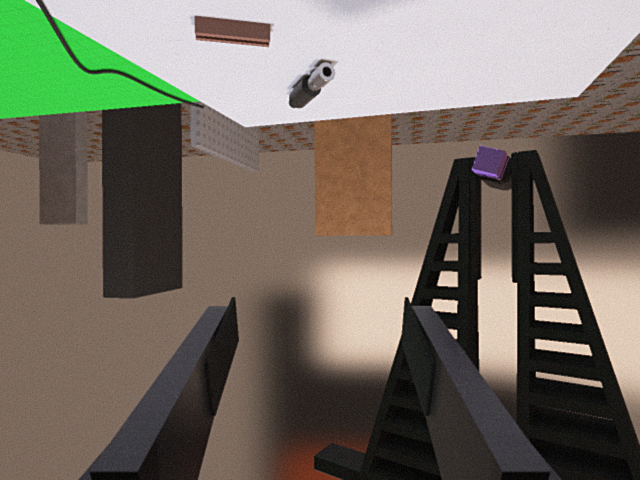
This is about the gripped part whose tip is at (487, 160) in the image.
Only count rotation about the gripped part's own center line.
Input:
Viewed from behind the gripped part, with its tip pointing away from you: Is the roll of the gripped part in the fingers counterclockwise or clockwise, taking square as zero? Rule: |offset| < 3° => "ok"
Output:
Counterclockwise
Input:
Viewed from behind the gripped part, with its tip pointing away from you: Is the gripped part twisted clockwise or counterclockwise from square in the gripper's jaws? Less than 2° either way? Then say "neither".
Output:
Counterclockwise
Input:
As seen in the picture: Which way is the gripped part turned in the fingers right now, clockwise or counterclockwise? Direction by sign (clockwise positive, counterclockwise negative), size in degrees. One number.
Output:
19
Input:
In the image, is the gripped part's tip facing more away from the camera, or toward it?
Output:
Toward
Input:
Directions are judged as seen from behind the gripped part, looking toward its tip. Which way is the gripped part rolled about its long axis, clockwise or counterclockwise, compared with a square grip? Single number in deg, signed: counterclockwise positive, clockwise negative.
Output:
19
